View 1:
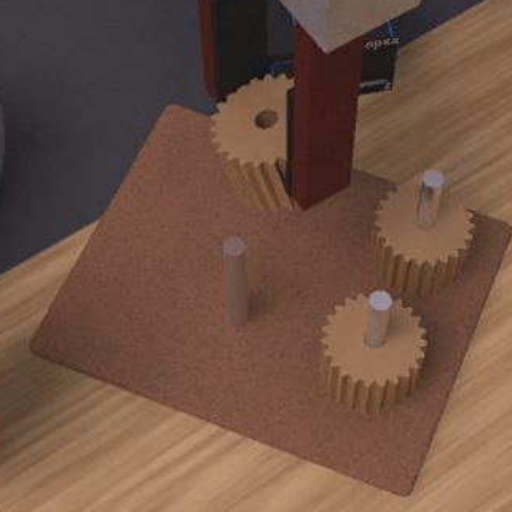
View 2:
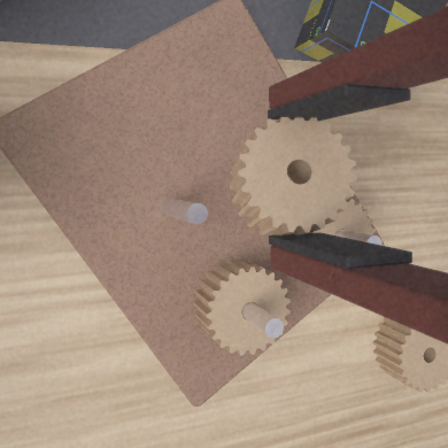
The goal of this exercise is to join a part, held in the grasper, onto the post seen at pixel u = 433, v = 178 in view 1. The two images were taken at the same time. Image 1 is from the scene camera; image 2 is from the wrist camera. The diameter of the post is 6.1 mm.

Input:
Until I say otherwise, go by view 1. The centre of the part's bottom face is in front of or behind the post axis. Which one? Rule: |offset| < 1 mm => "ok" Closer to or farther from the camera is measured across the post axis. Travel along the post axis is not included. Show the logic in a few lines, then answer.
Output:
View 1: leading end at [285, 165], post at [433, 178]
View 2: leading end at [283, 185], post at [374, 244]
Let g be the gap along the axis, d the offset away from view 1's camera, and s the offset to the right in view 1
s ≈ -41.8 mm
In view 1 it looks -4.5 mm out along the axis: 0.57 g + 0.82 d + 0.09 s = -4.5
In view 2 it looks -11.0 mm across the axis (down is positive): -0.89 d + 0.46 s = -11.0
Solving: g = 12.0 mm, d = -9.2 mm
So: In front
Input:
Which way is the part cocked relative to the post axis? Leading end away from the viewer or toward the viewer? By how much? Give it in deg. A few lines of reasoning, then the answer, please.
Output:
Leading end at [285, 165]
20 mm back along its center line: [266, 119]
If it were straight, that would be at [285, 121]
The difference has a component of 1.9 px away from the viewer
At about 3.14 px/mm, that's 1.9 / 3.14 = 0.6 mm
Its back end leans asin(0.6 / 20) = 2° that way, so its leading end points toward the viewer
So: 2° toward
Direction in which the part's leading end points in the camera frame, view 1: [0.18, 0.48, 0.86]
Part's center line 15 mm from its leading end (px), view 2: [294, 175]
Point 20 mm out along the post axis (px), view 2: [409, 252]
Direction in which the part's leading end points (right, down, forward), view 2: [-0.25, 0.19, 0.95]
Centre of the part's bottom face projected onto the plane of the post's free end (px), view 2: [269, 185]
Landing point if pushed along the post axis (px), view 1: [284, 189]
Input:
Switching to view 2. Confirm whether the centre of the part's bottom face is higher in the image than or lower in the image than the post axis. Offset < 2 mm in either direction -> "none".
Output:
Higher
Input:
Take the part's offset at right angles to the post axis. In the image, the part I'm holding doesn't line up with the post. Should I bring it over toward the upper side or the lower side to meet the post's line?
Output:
lower
